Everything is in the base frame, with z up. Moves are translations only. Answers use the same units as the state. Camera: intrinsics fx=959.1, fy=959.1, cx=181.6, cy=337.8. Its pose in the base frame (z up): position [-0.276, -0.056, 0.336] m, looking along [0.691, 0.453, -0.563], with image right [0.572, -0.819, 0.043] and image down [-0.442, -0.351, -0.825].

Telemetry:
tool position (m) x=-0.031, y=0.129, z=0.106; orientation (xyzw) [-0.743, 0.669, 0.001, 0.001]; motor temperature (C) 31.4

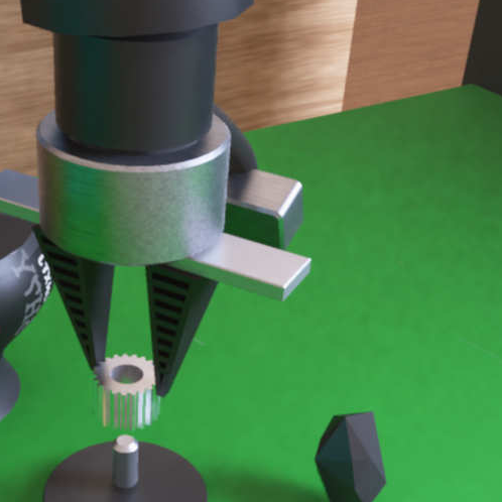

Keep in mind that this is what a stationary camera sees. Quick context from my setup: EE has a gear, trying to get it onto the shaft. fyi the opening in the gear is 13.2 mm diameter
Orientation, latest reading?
[-0.743, 0.669, 0.001, 0.001]

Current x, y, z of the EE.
x=-0.031, y=0.129, z=0.106
